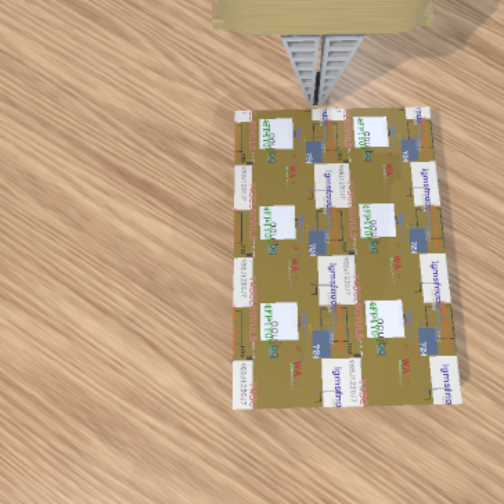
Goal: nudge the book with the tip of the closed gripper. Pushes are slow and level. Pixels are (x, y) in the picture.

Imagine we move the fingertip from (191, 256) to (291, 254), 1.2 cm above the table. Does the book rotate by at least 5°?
No.
